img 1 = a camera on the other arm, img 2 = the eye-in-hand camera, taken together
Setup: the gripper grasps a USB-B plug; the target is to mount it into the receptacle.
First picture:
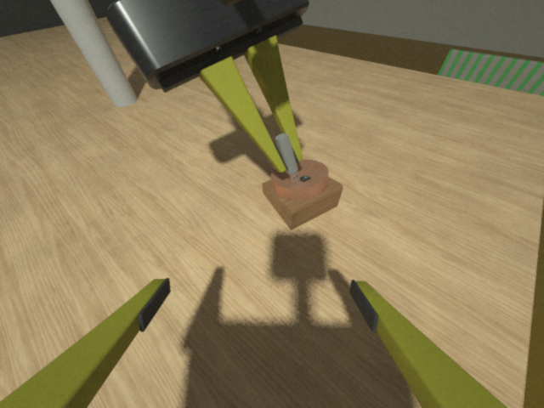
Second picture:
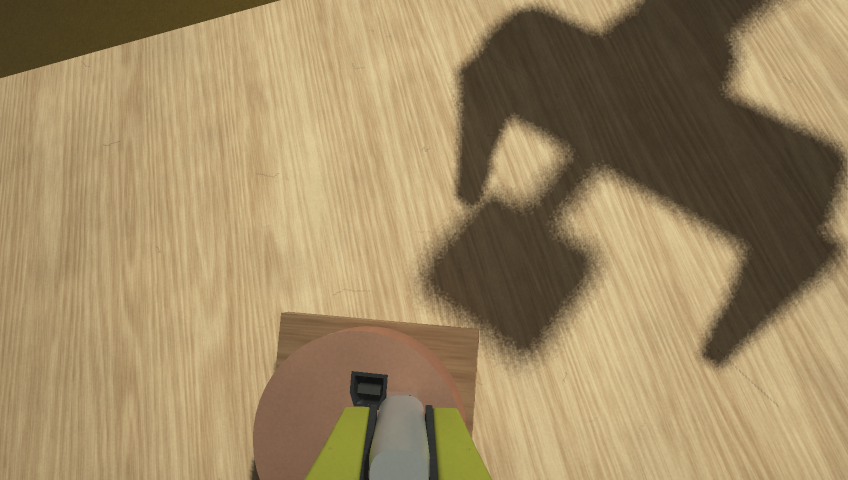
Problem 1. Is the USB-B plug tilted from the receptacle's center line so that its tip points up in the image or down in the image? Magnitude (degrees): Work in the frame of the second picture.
0°

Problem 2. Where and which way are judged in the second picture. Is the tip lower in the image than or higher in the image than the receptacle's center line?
lower

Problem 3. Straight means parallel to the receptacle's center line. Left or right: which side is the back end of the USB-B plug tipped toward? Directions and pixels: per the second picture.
Right

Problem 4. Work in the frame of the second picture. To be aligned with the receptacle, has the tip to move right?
no

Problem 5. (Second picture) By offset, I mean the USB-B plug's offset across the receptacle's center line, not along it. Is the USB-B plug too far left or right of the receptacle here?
right

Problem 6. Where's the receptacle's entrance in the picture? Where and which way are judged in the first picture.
(304, 178)

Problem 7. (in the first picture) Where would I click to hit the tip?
(294, 180)

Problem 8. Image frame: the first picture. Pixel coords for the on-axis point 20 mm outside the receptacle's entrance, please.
(303, 160)

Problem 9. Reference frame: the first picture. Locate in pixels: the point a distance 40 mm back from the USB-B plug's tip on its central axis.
(283, 144)

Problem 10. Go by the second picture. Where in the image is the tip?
(401, 405)

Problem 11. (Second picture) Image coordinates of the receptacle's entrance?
(368, 390)

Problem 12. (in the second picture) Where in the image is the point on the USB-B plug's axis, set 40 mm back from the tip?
(399, 462)

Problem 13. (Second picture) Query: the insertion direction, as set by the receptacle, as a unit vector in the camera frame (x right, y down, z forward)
[0.13, 0.09, 0.99]

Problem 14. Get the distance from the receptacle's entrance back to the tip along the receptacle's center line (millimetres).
1 mm

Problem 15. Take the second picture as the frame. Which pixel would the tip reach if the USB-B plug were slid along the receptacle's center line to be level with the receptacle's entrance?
(402, 404)

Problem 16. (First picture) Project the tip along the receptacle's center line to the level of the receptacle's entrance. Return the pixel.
(294, 181)

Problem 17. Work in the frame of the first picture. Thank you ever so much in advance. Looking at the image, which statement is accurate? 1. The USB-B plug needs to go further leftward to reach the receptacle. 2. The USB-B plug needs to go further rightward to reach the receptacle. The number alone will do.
2

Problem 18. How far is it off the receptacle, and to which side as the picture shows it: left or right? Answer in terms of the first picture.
10 mm to the left

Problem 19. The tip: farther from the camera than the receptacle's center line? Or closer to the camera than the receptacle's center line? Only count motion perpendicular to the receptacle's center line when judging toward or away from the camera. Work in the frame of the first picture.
closer
